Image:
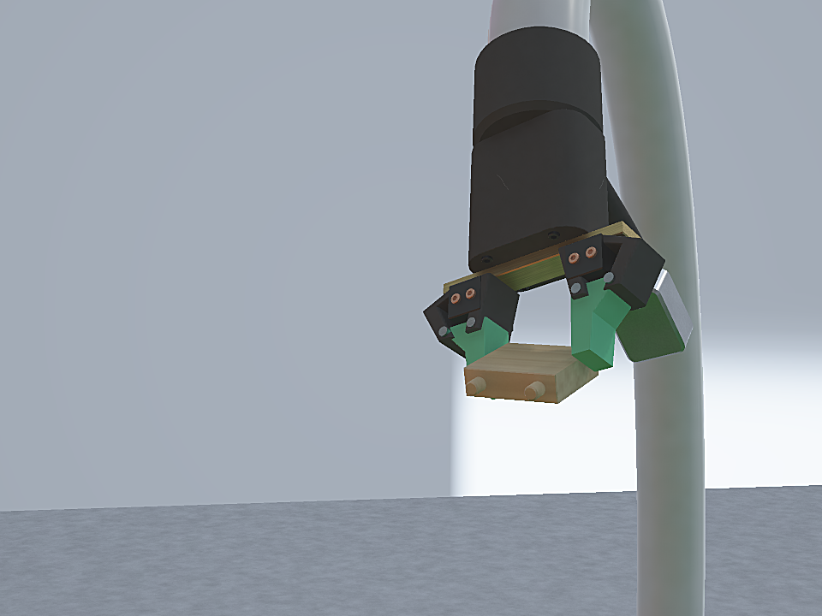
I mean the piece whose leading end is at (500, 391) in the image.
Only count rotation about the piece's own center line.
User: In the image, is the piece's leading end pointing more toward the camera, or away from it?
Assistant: toward

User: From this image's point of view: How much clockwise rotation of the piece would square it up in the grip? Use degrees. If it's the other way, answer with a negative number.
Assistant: -18
